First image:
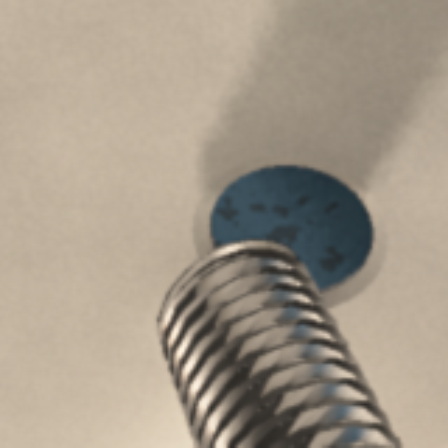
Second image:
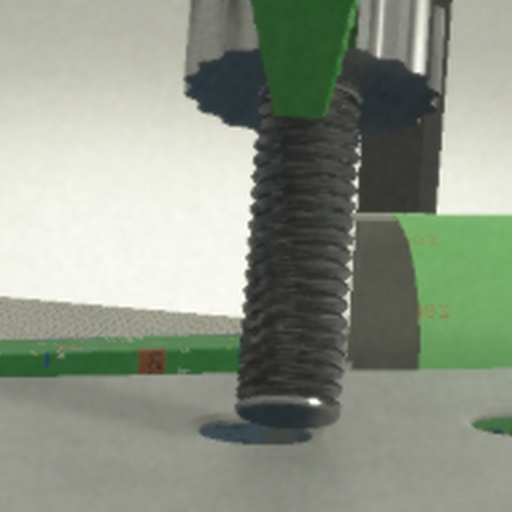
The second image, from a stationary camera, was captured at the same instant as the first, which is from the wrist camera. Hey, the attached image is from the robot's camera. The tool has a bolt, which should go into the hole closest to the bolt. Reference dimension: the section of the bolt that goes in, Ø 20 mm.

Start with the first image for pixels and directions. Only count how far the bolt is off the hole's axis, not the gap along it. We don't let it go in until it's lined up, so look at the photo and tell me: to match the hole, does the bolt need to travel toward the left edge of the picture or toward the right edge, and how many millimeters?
Toward the right edge, 5 mm
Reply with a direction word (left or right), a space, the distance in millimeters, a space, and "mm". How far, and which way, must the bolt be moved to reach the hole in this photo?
right 5 mm
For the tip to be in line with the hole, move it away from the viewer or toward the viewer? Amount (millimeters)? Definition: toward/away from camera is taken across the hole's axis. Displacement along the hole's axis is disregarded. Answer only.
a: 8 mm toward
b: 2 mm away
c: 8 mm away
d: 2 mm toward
a
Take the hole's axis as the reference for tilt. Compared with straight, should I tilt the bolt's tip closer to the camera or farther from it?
Closer to the camera.
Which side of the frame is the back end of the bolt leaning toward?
Right
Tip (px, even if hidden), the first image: (233, 302)
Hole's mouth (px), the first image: (290, 237)
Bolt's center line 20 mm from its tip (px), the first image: (282, 417)
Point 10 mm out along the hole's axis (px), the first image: (276, 295)
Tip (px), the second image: (287, 416)
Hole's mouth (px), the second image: (255, 428)
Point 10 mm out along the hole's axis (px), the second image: (258, 375)
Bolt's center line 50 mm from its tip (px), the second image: (306, 156)
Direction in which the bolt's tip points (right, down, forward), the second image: [-0.09, 0.97, -0.20]
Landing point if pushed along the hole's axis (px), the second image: (285, 439)
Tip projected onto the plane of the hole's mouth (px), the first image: (240, 276)
